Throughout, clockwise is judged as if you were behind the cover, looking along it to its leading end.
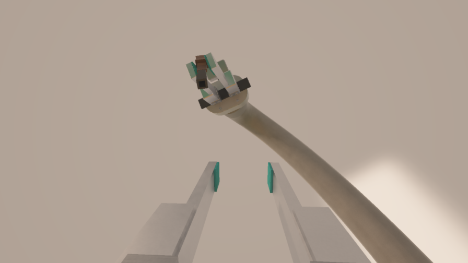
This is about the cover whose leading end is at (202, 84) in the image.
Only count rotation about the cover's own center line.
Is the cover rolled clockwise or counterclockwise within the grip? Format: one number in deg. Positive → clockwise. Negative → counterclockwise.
-18.3
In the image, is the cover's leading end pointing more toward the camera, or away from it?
toward
